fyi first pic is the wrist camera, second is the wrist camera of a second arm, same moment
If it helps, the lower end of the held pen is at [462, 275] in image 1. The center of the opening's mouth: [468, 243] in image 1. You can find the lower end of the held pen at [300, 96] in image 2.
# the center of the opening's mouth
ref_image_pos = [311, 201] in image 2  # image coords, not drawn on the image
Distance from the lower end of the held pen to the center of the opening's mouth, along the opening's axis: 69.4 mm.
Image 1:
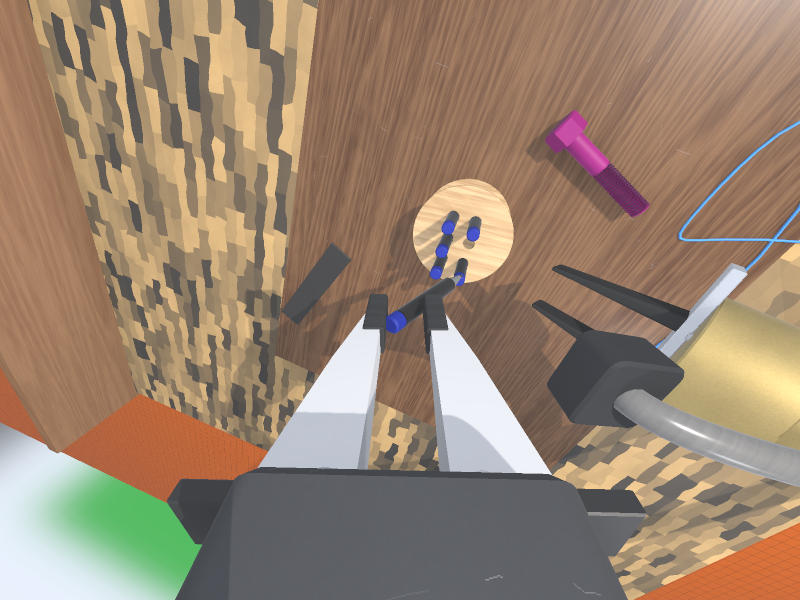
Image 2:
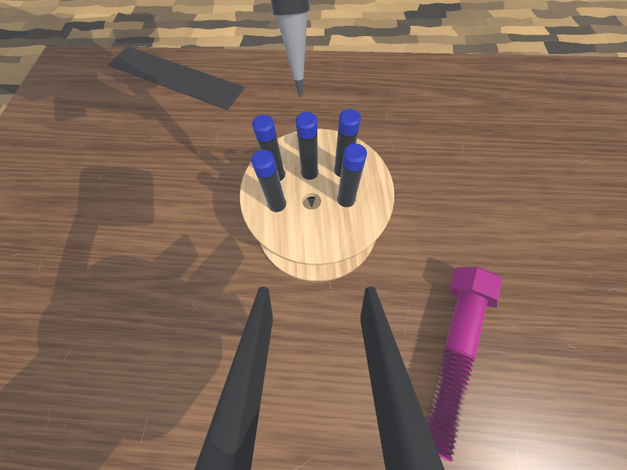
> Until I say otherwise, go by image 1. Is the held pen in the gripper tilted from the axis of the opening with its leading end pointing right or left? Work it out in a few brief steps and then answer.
Leading end at [462, 275]
50 mm back along its center line: [425, 300]
If it were straight, that would be at [454, 309]
The difference has a component of 30.3 px left
At about 1.73 px/mm, that's 30.3 / 1.73 = 17.5 mm
Its rear end leans asin(17.5 / 50) = 20° that way, so its leading end points right
Final answer: Right

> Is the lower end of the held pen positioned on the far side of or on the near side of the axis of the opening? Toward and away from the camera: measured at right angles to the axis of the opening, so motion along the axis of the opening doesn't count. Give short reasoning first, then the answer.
Image 1: leading end at [462, 275], opening at [468, 243]
Image 2: leading end at [300, 96], opening at [311, 201]
Let g be the gap along the axis, d the offset away from image 1's camera, and s the offset to the right in image 1
s ≈ 0.1 mm
In image 1 it looks 22.4 mm out along the axis: 0.3 g + 0.95 d = 22.4
In image 2 it looks 33.2 mm out along the axis: 0.48 g - 0.09 d - 0.87 s = 33.2
Solving: g = 69.6 mm, d = 1.6 mm
Final answer: Far side

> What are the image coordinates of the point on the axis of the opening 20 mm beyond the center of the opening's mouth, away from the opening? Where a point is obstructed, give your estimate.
[467, 250]

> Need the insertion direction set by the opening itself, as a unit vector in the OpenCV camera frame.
[0.26, -0.46, 0.85]

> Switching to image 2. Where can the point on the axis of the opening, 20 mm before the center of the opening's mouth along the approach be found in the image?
[310, 181]

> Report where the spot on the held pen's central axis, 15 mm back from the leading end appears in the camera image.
[294, 39]

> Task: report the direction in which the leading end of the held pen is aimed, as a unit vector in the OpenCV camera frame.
[0.08, 0.66, 0.74]

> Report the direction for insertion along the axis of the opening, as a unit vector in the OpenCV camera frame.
[0.02, 0.36, 0.93]

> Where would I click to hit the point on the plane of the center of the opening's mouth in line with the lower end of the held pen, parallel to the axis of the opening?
[308, 201]

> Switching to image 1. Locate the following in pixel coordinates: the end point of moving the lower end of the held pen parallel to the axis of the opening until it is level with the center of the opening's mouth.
[468, 245]

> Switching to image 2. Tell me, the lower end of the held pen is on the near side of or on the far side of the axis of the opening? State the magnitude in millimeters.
0.2 mm to the near side
